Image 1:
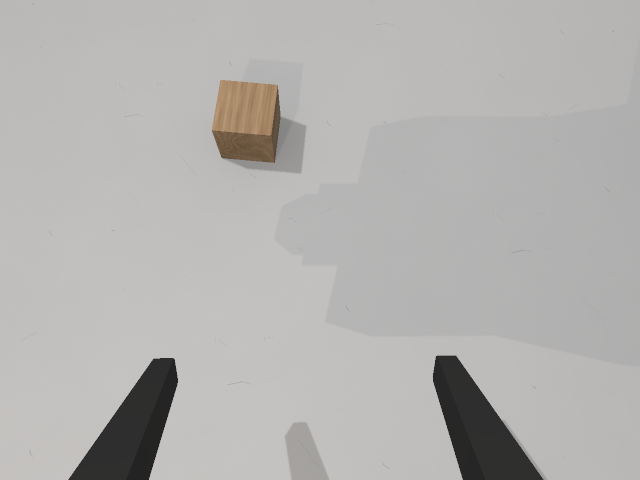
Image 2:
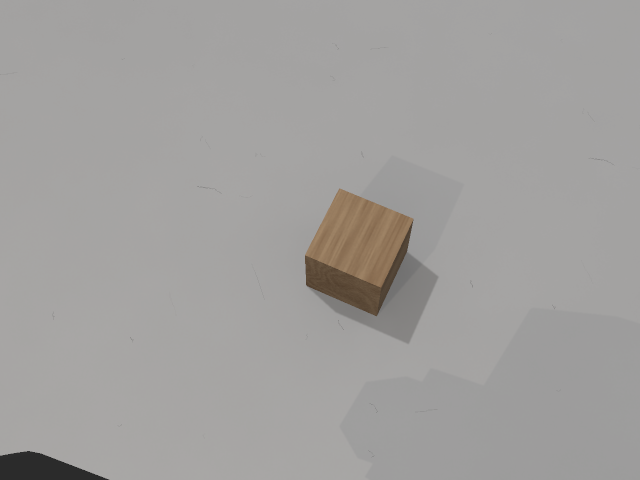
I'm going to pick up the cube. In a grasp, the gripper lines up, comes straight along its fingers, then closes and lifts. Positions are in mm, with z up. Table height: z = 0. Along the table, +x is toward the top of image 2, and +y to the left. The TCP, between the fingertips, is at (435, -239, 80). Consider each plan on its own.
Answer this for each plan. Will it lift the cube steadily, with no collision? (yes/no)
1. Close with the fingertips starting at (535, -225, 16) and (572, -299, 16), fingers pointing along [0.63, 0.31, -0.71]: no
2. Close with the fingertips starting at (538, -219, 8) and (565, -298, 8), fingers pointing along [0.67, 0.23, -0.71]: no
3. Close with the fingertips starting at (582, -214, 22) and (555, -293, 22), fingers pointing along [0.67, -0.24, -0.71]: yes
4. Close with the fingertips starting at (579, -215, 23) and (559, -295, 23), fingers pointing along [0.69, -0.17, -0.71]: yes
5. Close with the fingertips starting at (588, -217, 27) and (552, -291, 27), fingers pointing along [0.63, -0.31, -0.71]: yes
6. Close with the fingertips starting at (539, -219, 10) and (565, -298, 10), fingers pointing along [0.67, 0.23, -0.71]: no
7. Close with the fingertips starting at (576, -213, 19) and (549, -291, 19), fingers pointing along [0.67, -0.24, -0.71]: yes
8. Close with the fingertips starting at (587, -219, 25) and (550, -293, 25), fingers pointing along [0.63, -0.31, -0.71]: yes
